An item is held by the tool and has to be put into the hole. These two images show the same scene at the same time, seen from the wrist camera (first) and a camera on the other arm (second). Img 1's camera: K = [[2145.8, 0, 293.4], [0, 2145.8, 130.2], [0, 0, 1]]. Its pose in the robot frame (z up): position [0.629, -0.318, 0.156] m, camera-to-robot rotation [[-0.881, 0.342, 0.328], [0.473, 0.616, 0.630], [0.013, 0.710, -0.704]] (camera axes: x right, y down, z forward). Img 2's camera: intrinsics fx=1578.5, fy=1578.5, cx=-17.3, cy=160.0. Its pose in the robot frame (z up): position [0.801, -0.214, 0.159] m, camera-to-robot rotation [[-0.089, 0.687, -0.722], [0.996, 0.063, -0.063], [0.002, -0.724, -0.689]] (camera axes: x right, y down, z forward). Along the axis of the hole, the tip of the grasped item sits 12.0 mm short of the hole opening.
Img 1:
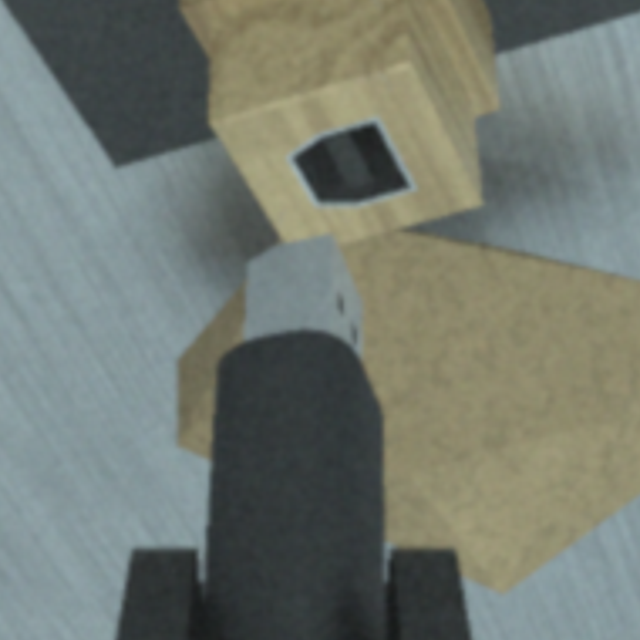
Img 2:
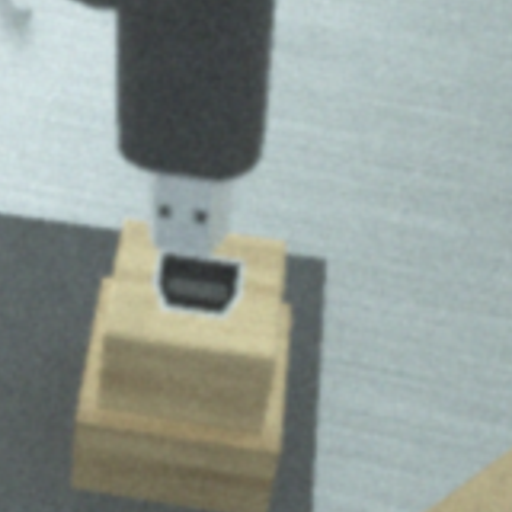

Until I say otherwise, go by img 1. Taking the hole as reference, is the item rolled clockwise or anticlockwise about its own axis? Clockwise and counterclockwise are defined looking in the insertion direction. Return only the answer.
Clockwise
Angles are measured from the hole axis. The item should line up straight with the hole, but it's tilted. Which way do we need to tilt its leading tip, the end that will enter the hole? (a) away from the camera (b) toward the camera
b
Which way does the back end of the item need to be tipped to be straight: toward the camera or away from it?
The back end needs to be tipped away from the camera.
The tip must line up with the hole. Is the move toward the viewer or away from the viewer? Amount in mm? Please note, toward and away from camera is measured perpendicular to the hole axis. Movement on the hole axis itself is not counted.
Away, 0.4 mm
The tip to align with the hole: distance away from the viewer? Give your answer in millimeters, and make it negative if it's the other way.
0.4
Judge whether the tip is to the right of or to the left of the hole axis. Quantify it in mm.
Left, 4.0 mm
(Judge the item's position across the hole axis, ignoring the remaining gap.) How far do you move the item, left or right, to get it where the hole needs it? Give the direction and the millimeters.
4.0 mm right
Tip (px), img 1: [303, 274]
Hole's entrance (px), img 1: [349, 167]
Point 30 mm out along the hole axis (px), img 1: [361, 463]
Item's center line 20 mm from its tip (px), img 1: [298, 473]
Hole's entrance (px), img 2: [197, 284]
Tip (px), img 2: [187, 228]
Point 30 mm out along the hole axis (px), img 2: [228, 71]
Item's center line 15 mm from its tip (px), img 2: [191, 118]
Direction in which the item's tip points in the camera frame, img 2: [0.06, 0.73, 0.68]
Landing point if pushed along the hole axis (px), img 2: [177, 306]
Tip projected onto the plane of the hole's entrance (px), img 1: [300, 165]
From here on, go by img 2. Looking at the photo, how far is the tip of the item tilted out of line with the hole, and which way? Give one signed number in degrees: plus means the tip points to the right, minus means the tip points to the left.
3.8°
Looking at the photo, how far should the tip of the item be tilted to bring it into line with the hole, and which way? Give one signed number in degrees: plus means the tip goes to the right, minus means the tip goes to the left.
-3.8°
